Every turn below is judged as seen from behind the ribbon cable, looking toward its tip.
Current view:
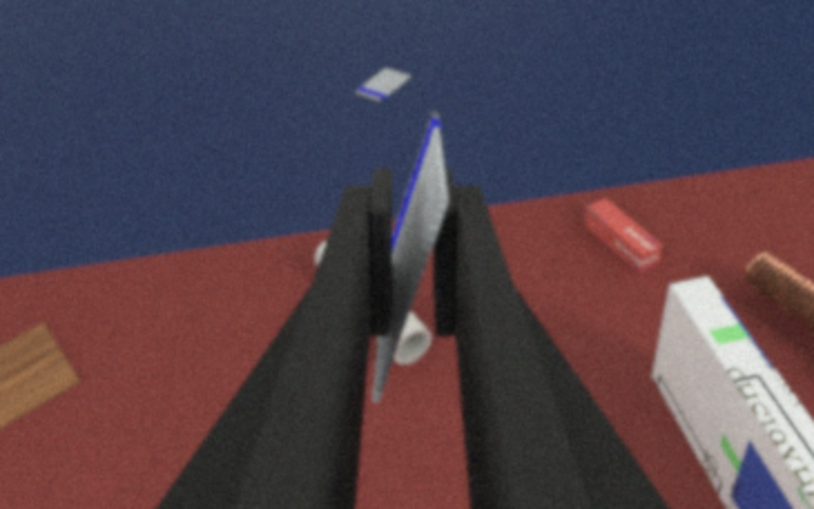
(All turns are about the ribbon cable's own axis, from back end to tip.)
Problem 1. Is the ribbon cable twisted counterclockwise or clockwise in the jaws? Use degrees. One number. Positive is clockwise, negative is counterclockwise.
17.5

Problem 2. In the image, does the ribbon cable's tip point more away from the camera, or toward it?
Away
